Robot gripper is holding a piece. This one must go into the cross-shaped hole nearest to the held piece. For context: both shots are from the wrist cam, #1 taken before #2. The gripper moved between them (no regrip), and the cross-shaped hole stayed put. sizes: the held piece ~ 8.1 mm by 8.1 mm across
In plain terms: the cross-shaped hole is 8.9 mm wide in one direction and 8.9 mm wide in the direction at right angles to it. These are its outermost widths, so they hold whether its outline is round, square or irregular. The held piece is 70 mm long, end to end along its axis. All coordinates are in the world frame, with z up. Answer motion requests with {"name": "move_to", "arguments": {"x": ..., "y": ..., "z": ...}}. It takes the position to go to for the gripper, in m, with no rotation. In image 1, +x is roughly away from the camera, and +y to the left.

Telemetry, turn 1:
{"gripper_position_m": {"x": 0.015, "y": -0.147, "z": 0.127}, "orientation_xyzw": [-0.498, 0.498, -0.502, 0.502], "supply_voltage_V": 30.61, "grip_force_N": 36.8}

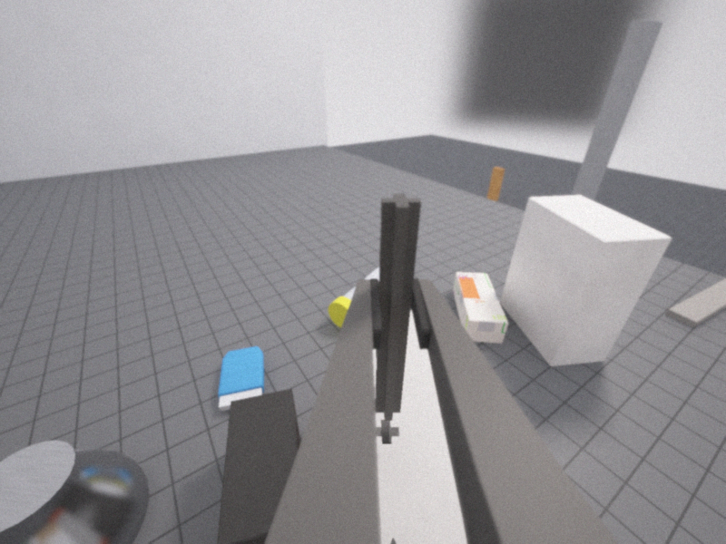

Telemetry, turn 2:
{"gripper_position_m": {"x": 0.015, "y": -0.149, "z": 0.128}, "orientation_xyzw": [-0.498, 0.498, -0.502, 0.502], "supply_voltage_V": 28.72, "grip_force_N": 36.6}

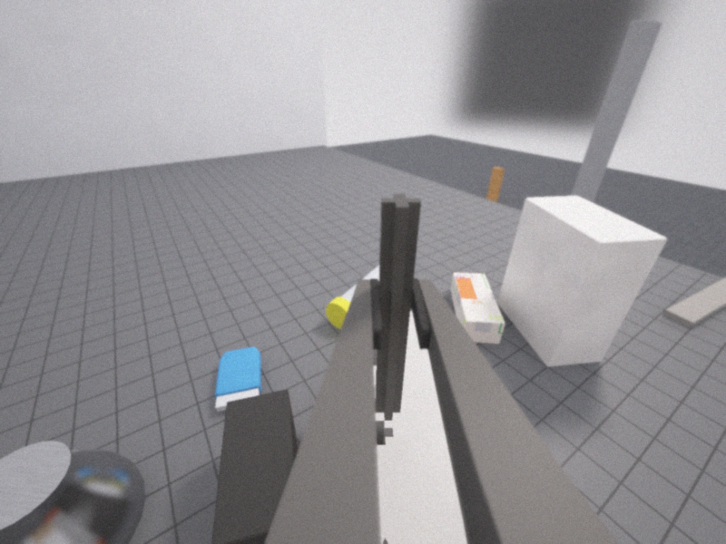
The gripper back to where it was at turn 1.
{"name": "move_to", "arguments": {"x": 0.015, "y": -0.147, "z": 0.127}}
